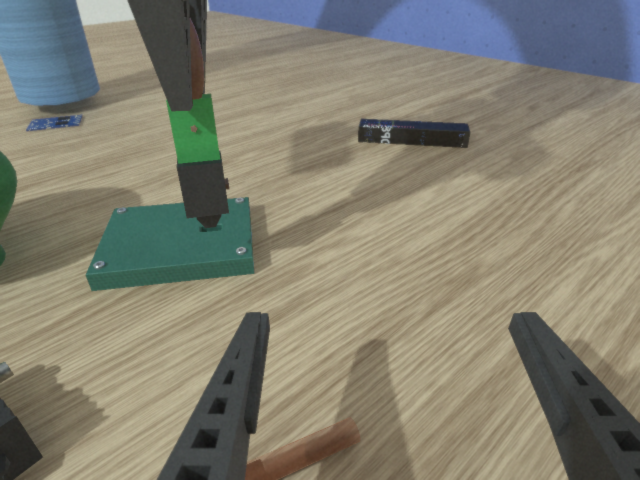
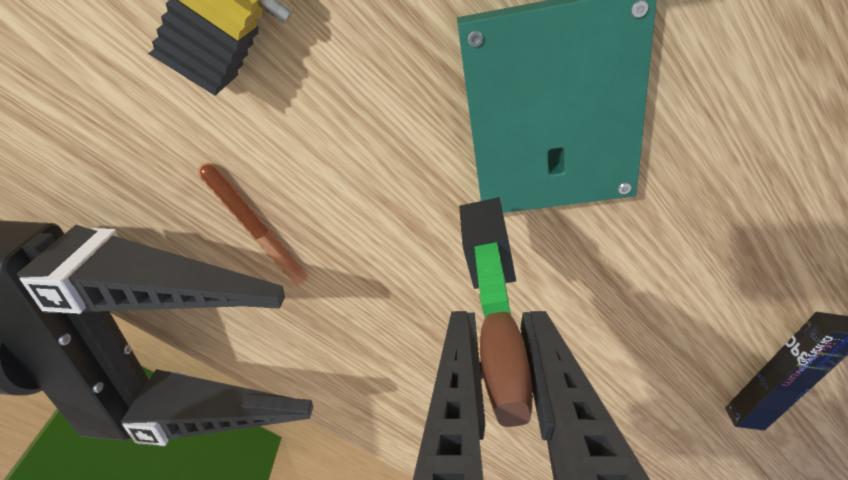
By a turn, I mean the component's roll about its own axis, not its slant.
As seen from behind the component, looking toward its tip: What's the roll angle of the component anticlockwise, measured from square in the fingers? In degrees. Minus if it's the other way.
14
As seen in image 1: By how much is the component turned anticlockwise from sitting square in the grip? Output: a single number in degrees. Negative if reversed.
14
